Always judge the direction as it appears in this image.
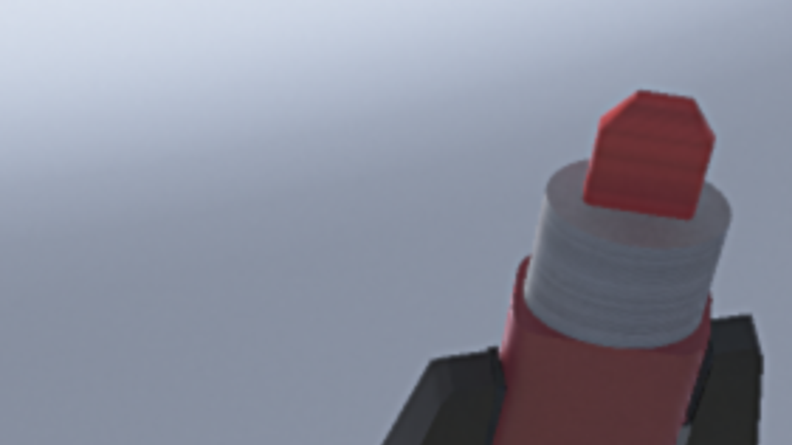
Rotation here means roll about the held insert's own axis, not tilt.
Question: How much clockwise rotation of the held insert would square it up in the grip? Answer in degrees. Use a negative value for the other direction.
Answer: -18

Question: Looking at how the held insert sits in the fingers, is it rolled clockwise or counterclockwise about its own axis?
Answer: Clockwise
